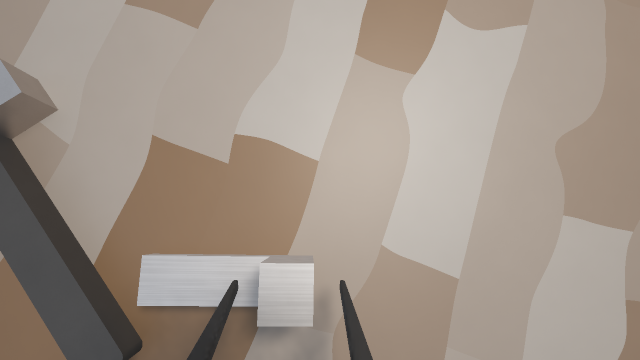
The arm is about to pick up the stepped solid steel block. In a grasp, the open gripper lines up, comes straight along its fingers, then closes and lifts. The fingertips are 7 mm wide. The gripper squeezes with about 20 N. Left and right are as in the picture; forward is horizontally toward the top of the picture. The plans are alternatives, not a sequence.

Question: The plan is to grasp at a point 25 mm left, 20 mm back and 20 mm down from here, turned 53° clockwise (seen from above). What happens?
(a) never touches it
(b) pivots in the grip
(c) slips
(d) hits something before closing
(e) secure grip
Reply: d

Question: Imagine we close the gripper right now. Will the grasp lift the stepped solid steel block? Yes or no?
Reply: Yes

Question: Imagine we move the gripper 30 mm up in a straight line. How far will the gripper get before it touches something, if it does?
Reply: All the way

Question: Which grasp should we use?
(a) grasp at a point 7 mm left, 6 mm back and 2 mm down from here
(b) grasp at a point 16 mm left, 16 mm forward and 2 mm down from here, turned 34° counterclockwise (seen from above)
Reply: (a)

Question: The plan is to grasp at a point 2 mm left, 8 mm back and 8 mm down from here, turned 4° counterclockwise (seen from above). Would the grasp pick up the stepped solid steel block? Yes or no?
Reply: Yes

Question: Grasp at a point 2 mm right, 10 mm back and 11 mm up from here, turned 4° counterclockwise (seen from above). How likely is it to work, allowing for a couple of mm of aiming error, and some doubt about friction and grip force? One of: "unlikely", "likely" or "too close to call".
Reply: likely

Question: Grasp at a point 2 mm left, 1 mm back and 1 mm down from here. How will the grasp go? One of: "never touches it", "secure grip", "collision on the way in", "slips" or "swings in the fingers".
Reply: secure grip

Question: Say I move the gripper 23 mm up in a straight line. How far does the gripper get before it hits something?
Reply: All the way

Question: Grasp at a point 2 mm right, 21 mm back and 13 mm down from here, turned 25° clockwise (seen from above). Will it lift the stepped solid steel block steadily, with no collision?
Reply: No

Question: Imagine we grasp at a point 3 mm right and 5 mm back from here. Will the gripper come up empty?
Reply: No

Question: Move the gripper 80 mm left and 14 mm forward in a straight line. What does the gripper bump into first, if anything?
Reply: The stepped solid steel block

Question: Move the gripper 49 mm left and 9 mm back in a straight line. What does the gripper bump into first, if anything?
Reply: The stepped solid steel block
